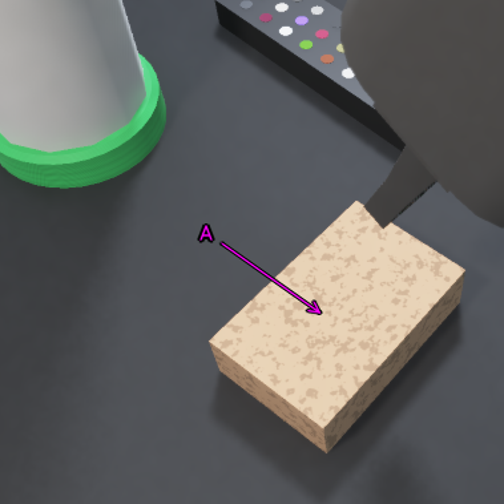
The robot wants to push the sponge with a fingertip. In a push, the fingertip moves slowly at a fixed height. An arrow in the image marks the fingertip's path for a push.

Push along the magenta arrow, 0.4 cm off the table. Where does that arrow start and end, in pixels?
From (221, 243) to (319, 312)

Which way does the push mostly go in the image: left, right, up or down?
right

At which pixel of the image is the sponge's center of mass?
(342, 320)

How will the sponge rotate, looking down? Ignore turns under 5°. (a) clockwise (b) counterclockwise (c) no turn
c
